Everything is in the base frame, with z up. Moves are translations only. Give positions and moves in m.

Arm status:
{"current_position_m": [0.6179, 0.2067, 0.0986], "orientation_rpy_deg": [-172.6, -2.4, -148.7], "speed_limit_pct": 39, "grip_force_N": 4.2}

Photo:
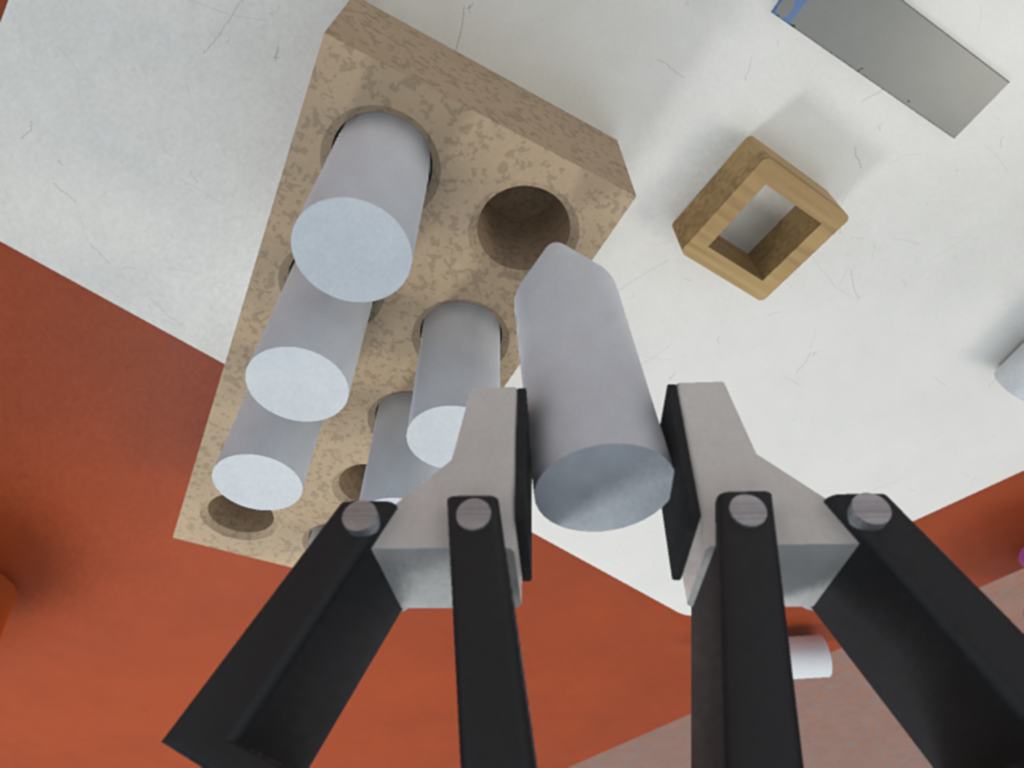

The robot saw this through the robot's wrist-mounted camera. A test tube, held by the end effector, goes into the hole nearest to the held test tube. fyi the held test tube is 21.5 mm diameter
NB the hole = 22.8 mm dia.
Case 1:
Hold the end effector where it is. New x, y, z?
[0.6179, 0.2067, 0.0986]
